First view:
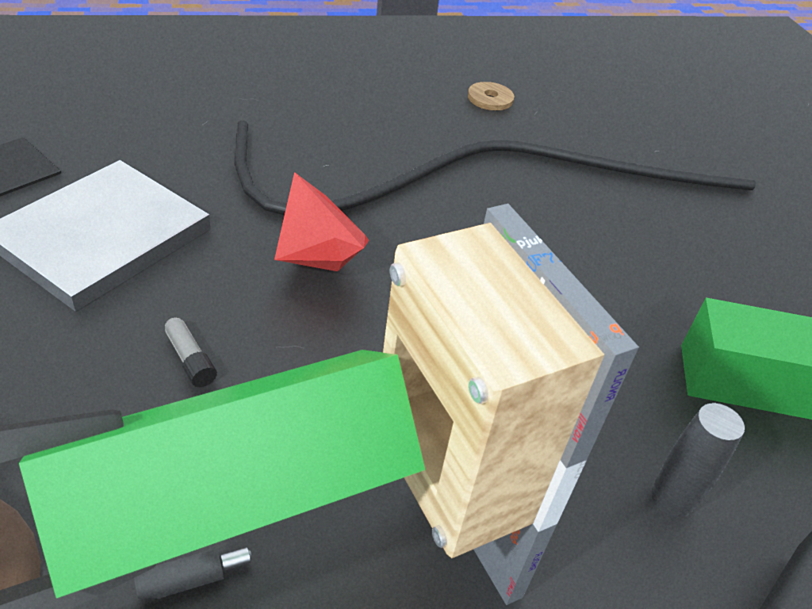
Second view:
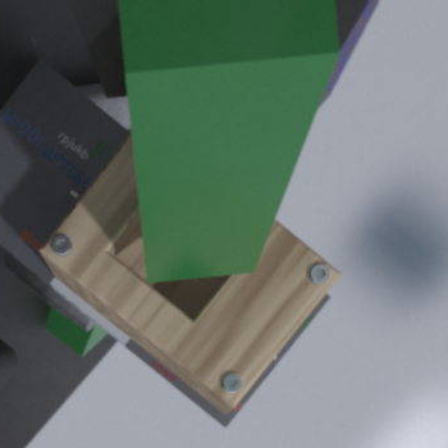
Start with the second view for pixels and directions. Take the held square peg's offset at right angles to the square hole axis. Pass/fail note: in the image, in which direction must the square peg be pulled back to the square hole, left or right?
Left
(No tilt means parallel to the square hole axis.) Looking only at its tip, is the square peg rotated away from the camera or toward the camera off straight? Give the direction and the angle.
Toward the camera, 3°
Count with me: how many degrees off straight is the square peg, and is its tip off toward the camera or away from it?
3 degrees, toward the camera.
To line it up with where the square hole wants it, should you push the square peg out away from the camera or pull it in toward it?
Pull in
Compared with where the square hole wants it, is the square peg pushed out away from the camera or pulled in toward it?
Pushed out
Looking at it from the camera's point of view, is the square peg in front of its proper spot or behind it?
behind
